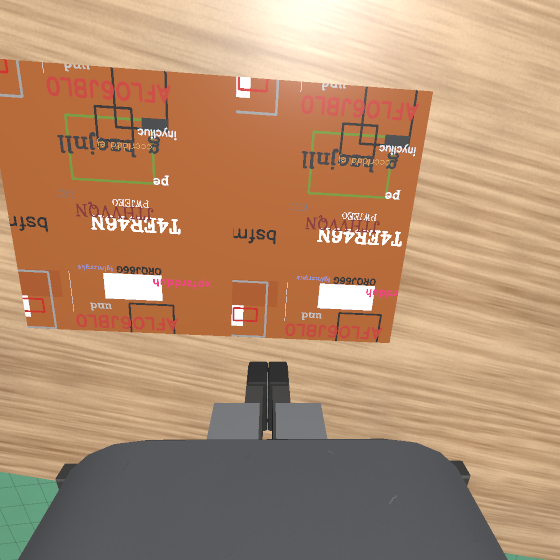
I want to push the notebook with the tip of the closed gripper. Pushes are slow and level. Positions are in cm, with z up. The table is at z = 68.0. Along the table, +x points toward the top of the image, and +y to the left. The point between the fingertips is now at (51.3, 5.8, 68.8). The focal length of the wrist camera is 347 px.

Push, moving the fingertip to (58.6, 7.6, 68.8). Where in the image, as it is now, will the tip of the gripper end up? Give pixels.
(217, 221)

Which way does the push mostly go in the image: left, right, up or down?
up

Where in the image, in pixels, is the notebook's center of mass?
(215, 217)

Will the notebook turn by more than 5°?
No.
